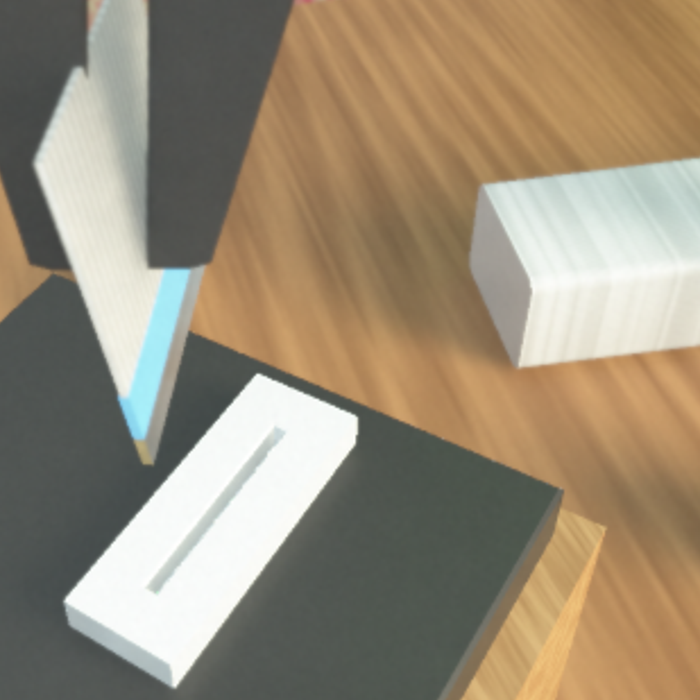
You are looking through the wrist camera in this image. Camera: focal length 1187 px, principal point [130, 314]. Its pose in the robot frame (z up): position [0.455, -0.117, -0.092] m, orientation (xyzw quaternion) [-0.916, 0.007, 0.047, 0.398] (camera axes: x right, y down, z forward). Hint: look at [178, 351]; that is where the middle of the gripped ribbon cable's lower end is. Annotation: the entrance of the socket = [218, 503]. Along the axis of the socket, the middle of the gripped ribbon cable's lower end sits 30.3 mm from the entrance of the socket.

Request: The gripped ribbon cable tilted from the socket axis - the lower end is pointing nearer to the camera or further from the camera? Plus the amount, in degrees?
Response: 3 degrees further

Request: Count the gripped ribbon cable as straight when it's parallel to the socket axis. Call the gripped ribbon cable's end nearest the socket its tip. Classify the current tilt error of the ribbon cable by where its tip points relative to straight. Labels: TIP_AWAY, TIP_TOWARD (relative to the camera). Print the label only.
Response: TIP_AWAY

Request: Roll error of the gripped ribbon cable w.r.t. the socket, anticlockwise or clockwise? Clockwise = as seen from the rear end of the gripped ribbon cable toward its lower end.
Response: Anticlockwise

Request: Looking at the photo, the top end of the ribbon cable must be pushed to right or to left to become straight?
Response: right

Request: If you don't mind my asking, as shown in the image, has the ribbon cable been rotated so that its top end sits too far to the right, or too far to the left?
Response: Its top end sits 8° too far to the left.

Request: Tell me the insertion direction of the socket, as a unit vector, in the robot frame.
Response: [0.00, 0.00, -1.00]

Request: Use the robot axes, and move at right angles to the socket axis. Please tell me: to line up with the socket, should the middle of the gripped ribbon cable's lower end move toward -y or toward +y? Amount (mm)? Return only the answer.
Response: 4.1 mm +y

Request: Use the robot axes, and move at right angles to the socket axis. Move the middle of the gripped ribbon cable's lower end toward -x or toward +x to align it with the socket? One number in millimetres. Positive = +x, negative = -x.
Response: 3.0

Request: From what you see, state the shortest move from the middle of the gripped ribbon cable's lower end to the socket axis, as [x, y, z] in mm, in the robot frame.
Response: [3.0, 4.1, 0.0]

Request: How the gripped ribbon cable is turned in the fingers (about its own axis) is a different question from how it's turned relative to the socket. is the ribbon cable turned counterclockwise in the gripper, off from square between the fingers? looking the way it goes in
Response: no

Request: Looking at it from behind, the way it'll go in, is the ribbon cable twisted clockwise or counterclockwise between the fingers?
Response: clockwise

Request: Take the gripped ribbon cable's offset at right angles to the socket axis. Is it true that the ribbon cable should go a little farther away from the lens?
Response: Yes

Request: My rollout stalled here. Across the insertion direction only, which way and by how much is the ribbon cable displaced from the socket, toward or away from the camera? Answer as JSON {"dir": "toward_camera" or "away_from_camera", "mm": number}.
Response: {"dir": "toward_camera", "mm": 4.0}

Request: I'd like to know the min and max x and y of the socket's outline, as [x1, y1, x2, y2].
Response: [143, 424, 286, 593]

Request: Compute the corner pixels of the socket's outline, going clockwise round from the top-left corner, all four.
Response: [274, 424], [286, 429], [156, 593], [143, 586]

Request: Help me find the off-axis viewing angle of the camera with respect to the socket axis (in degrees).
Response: 38

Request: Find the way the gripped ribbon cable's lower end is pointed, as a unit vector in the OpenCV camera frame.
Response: [0.22, 0.68, 0.70]

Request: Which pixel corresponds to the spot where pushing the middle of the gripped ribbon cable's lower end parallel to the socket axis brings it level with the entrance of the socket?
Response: [194, 532]
